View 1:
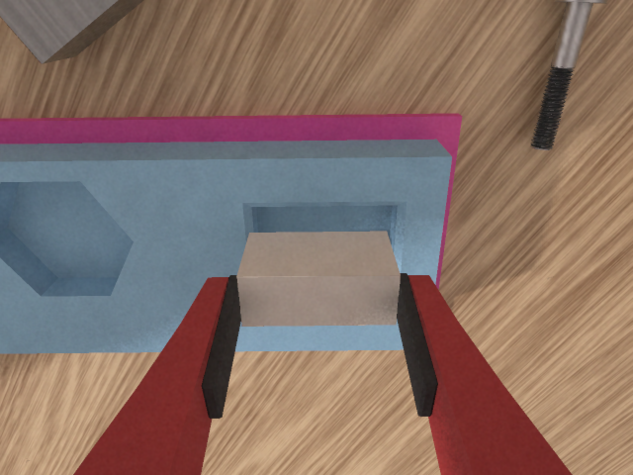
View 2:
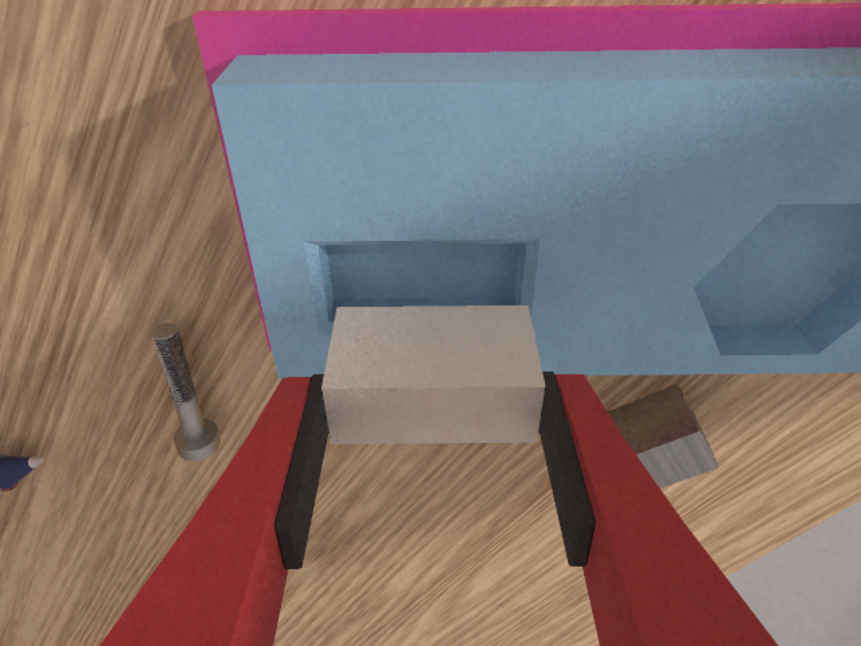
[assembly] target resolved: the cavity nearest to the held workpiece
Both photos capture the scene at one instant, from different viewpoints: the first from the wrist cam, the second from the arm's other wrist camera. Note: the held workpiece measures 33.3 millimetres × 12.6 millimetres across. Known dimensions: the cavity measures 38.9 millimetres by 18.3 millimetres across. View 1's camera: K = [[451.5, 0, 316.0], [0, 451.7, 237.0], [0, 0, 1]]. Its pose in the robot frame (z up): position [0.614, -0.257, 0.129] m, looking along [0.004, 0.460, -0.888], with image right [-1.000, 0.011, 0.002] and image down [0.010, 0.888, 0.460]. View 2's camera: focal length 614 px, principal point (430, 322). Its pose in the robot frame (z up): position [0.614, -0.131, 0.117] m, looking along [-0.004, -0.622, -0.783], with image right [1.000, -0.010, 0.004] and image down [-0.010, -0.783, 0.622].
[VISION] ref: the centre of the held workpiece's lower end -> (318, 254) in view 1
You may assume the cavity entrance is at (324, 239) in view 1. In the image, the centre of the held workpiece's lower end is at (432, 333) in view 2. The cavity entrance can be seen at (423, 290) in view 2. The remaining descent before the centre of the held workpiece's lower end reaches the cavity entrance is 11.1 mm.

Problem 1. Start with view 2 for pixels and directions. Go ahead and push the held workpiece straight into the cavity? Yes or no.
Yes. It's lined up and straight, so push it straight in.
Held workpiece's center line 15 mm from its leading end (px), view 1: (318, 288)
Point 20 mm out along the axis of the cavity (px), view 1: (326, 279)
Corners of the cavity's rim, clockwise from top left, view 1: (250, 209), (398, 208), (393, 267), (255, 269)
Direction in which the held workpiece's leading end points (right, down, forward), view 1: [0.00, -0.46, 0.89]
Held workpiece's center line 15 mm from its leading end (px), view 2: (433, 392)
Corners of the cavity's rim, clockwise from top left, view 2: (316, 251), (528, 248), (520, 326), (327, 328)
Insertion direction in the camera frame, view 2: [0.00, -0.62, 0.78]
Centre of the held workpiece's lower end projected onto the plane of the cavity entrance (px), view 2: (432, 297)
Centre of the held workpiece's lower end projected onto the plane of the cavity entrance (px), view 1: (318, 234)
